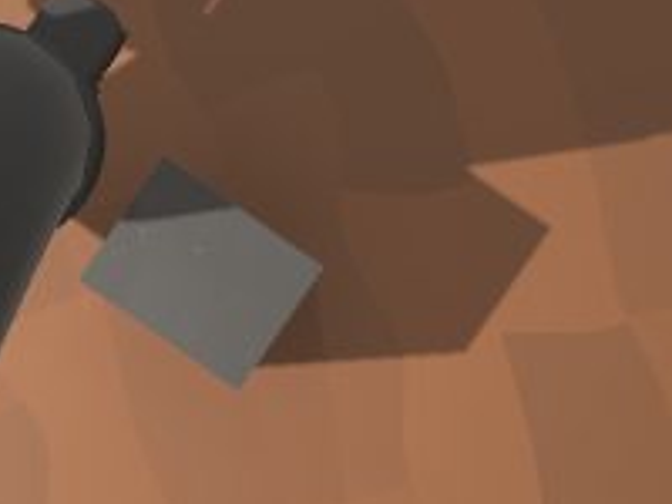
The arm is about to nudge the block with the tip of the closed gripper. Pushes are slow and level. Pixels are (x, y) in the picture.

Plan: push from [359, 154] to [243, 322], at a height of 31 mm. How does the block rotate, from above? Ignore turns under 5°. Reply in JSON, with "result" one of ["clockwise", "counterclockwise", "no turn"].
{"result": "clockwise"}
